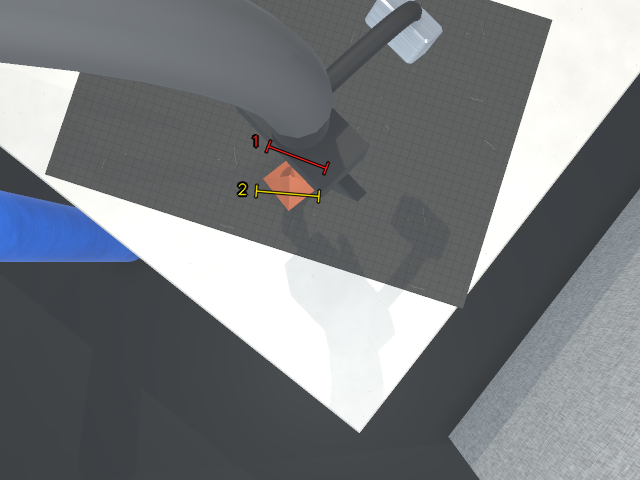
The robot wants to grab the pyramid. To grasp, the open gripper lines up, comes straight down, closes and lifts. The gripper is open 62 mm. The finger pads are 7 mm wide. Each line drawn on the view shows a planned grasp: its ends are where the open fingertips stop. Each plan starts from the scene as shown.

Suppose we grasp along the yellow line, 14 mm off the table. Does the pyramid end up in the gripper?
No

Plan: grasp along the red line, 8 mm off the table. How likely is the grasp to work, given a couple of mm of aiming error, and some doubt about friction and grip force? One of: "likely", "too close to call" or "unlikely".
unlikely
